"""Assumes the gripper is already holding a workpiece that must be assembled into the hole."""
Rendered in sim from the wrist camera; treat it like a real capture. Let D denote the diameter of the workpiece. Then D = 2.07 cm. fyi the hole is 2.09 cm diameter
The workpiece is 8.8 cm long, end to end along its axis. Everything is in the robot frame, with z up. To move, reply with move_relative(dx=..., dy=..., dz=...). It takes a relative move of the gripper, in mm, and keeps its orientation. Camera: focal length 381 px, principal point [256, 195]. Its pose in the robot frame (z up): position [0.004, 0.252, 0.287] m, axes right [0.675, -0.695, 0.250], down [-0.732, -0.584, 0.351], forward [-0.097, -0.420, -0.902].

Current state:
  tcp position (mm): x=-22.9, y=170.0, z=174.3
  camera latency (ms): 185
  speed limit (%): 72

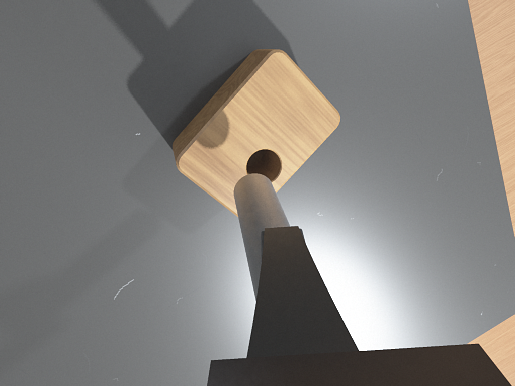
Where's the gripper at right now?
x=-22.9, y=170.0, z=174.3

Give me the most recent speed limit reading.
72%

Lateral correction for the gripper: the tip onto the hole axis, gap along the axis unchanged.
move_relative(dx=12.0, dy=-6.5, dz=0.0)
